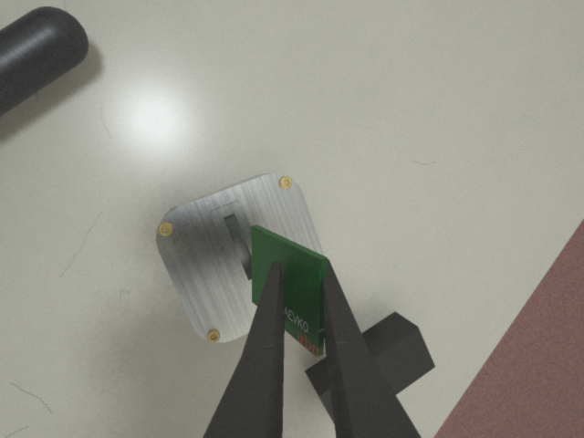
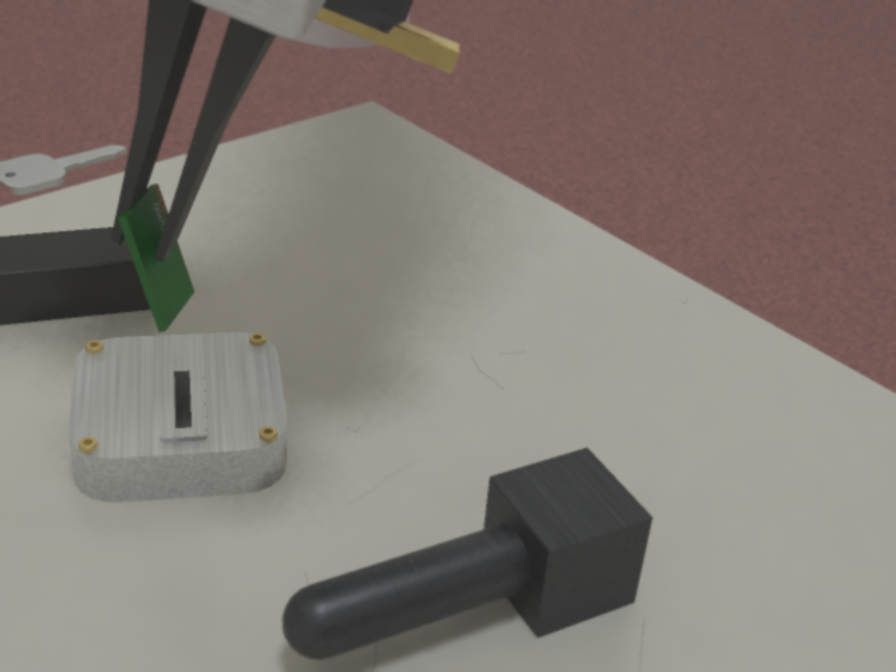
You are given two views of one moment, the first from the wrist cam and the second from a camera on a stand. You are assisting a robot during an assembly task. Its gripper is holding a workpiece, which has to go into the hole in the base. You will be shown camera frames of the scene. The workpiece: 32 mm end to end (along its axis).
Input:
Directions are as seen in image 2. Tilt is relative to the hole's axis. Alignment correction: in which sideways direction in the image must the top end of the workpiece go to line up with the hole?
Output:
Right
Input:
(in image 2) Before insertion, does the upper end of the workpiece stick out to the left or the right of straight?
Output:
left
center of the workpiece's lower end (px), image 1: [254, 264]
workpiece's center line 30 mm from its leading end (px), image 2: [141, 206]
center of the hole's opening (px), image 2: [182, 398]
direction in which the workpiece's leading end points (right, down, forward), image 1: [-0.56, -0.21, 0.80]
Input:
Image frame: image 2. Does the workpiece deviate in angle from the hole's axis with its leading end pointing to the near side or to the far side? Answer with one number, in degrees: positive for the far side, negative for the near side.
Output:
-13
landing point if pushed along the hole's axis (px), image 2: [182, 400]
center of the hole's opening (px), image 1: [241, 247]
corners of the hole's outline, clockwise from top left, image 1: [223, 217], [234, 213], [259, 275], [248, 280]
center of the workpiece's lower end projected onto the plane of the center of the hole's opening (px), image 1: [240, 244]
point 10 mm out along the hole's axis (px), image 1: [245, 253]
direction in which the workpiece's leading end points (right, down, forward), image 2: [0.22, 0.88, 0.41]
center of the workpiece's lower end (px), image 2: [177, 312]
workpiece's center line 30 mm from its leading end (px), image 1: [316, 305]
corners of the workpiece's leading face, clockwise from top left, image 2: [188, 293], [195, 292], [166, 331], [158, 332]
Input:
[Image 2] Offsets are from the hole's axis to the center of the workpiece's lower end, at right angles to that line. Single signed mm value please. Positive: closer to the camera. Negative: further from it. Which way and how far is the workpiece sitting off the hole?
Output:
1
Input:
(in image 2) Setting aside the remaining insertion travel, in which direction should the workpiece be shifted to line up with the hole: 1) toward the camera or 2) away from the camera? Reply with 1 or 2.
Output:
2
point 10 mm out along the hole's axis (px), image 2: [181, 369]
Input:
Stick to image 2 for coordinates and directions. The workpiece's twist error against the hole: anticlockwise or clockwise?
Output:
The twist error is clockwise.
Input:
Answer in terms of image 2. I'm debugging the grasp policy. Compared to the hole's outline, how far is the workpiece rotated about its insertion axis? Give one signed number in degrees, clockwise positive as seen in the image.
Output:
18°
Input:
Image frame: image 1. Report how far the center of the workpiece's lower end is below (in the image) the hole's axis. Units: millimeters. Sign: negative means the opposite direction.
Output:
-1
